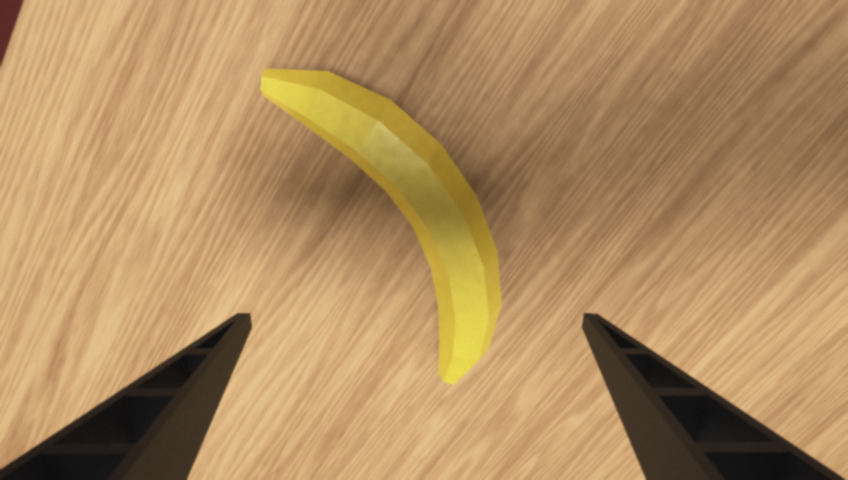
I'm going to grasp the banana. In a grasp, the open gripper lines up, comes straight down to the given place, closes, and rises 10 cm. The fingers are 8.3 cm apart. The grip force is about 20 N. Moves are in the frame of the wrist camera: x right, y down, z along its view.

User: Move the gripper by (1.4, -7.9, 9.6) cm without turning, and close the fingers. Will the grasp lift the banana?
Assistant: No
